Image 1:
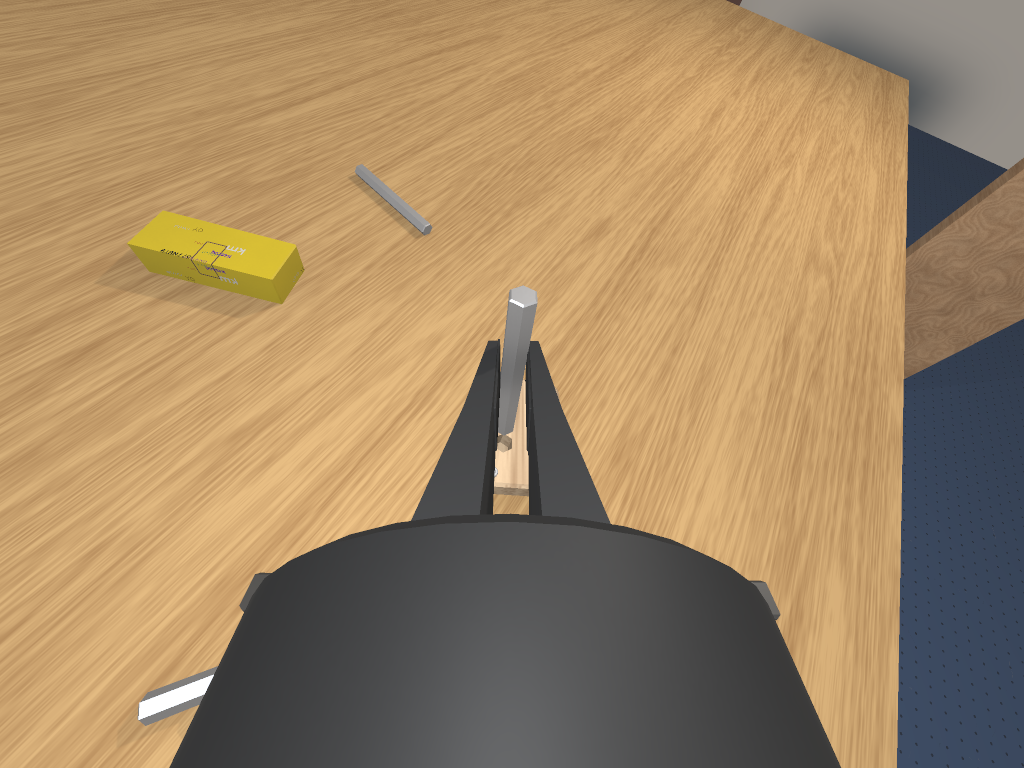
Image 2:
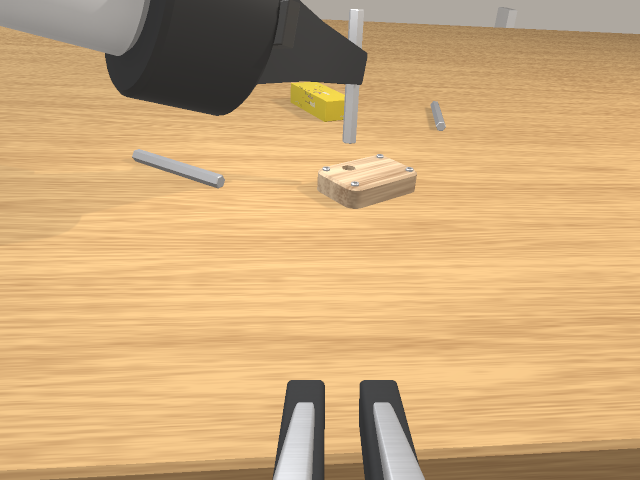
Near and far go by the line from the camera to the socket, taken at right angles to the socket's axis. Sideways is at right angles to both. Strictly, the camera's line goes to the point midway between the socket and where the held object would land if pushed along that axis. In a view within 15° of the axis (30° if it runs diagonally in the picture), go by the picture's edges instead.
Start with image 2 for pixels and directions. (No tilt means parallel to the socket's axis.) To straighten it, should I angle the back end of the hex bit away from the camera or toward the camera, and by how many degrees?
Toward the camera, 7 degrees

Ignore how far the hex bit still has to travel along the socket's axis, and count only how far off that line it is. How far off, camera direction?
2 mm too far from the camera.

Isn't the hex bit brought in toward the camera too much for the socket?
No

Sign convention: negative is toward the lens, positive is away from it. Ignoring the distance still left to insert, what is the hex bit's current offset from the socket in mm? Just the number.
2

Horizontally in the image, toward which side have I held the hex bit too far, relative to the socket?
The left.

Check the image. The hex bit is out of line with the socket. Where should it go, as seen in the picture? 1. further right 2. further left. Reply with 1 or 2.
1
